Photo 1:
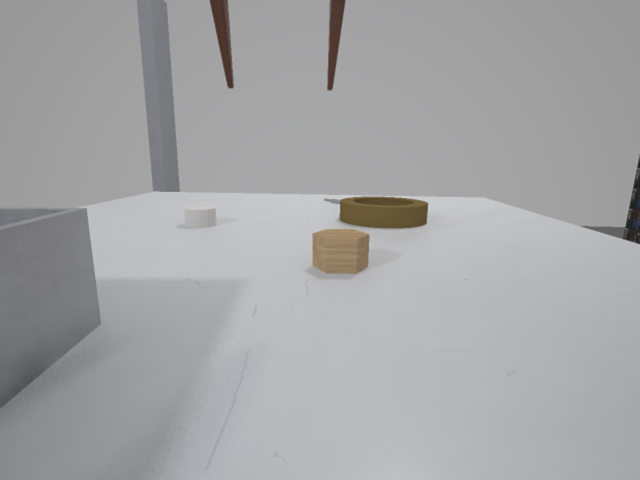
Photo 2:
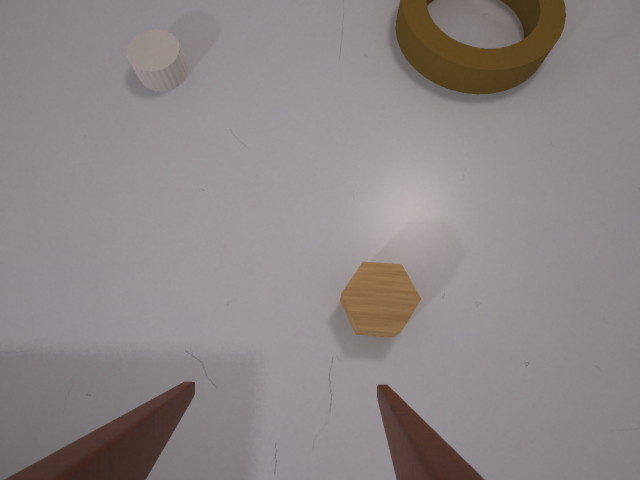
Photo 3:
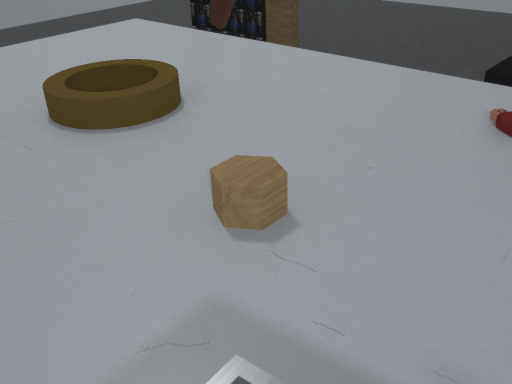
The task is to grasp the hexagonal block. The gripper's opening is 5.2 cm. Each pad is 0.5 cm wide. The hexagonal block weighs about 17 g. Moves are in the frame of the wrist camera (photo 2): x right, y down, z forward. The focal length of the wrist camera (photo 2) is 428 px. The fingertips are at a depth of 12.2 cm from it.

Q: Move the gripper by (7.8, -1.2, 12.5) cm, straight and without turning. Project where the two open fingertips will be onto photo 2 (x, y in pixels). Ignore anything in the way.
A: (392, 292) and (482, 293)

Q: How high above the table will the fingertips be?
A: 0.2 cm

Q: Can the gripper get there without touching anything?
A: No.

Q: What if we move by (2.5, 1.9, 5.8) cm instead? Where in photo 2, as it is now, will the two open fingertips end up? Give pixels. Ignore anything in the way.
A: (294, 386) and (418, 387)

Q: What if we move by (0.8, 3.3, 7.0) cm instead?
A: (259, 408) and (375, 410)

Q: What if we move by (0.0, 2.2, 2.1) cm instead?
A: (213, 434) and (368, 436)

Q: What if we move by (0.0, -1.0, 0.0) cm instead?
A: (194, 352) and (377, 355)

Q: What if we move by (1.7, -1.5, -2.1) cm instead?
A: (238, 355) and (459, 358)

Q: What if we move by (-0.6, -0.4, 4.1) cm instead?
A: (211, 339) and (347, 341)

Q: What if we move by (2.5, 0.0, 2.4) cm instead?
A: (287, 365) and (439, 367)
